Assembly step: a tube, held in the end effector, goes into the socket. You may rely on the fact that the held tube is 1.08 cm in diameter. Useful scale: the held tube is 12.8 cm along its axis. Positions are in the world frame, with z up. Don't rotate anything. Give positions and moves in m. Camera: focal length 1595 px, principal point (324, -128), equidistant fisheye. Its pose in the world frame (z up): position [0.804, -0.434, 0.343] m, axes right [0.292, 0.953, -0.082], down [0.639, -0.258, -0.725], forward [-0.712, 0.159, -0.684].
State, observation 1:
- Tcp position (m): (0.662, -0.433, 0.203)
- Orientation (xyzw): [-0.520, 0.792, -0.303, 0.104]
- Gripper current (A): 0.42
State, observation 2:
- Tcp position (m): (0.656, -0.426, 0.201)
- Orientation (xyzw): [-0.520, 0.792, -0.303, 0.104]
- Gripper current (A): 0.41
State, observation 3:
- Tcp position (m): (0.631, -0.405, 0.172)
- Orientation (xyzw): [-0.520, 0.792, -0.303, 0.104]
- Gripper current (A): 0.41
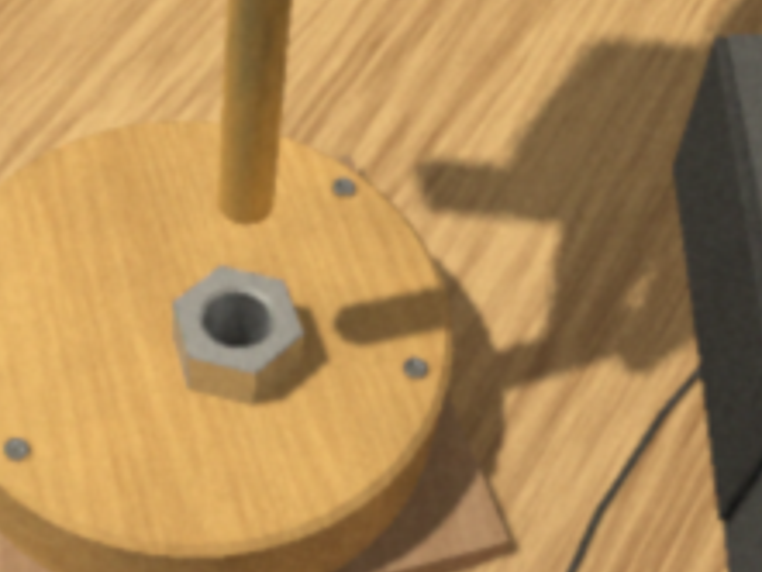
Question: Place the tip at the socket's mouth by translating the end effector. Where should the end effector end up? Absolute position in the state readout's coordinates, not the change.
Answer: (0.632, -0.412, 0.134)
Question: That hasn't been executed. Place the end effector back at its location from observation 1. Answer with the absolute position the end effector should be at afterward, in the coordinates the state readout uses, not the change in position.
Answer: (0.662, -0.433, 0.203)
